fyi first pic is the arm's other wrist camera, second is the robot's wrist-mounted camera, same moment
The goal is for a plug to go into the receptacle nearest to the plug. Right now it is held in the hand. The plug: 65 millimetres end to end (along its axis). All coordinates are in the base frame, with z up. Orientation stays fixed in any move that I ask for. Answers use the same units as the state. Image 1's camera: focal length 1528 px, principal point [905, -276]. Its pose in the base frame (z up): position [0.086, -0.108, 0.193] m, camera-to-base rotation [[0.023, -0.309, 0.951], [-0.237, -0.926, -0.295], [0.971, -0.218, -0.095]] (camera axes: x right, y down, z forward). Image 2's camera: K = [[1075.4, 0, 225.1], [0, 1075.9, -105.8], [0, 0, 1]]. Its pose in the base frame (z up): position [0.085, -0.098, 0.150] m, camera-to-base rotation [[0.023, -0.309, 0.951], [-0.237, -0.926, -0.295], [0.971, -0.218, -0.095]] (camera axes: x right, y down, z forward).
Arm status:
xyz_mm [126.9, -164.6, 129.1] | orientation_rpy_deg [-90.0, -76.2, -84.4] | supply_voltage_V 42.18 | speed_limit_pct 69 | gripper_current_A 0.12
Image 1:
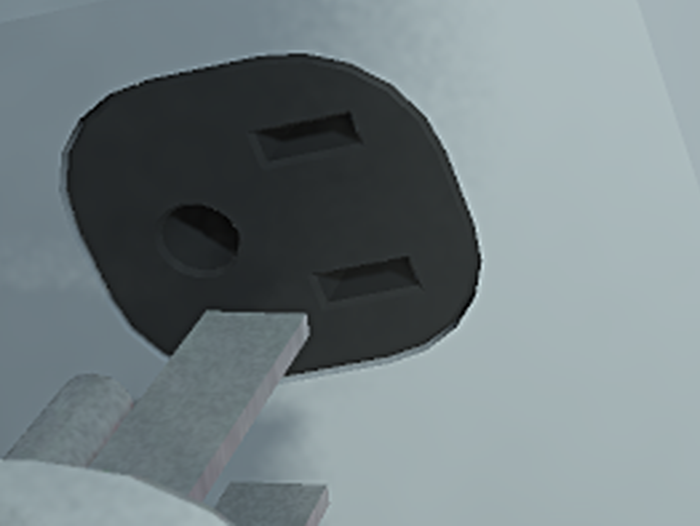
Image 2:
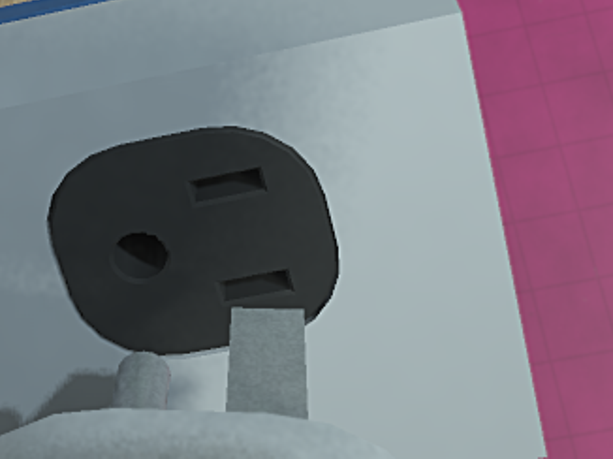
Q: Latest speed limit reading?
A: 69%
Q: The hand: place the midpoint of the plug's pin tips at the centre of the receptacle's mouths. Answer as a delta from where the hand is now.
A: [17.7, 0.7, -2.3]
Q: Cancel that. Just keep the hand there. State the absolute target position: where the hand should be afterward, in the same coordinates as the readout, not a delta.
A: [126.9, -164.6, 129.1]
